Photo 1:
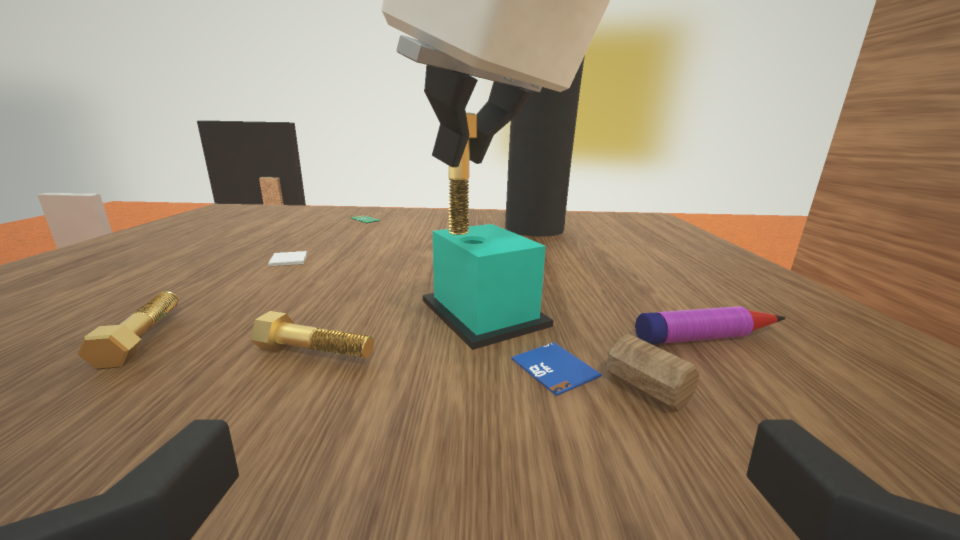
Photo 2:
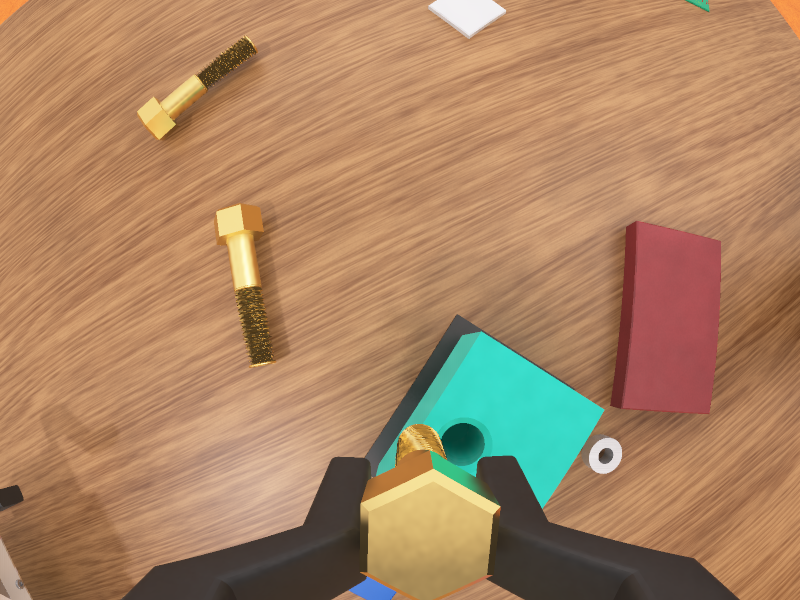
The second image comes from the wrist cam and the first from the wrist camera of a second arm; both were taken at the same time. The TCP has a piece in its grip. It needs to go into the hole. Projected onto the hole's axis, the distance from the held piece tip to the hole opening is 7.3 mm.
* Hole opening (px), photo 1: [473, 239]
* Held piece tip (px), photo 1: [458, 232]
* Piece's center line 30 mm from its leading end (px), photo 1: [458, 180]
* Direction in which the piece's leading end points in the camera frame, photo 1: [-0.02, 0.94, 0.35]
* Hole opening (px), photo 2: [463, 446]
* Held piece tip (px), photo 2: [419, 444]
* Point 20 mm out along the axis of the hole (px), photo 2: [472, 463]
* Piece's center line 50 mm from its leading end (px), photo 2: [425, 508]
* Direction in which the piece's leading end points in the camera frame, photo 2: [0.00, 0.12, 0.99]
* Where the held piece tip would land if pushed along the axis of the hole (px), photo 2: [418, 438]
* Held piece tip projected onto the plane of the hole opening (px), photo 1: [458, 244]

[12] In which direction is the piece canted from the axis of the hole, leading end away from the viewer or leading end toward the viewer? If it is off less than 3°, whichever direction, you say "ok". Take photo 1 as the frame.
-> ok

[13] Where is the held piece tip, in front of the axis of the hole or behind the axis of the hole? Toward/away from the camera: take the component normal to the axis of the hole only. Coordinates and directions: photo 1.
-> In front

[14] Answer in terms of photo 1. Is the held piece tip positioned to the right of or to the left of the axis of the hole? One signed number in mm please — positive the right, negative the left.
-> -8.5

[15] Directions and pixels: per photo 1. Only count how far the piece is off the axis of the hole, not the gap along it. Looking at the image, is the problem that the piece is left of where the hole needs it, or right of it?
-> It's left of it.
